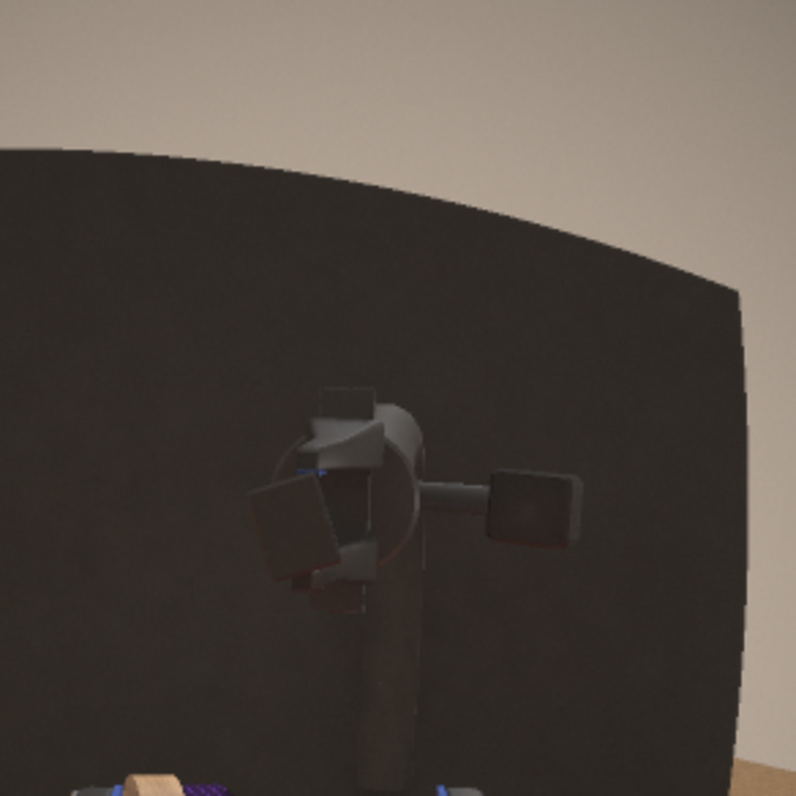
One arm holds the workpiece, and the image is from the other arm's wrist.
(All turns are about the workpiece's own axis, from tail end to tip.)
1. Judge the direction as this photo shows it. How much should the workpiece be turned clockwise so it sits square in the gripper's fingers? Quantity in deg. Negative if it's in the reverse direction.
20

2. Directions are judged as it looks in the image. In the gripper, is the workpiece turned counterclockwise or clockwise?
Counterclockwise

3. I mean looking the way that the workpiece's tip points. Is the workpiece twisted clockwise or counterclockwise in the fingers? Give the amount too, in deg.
Clockwise, 20°

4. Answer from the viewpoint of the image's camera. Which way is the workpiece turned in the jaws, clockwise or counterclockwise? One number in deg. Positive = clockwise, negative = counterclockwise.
-20
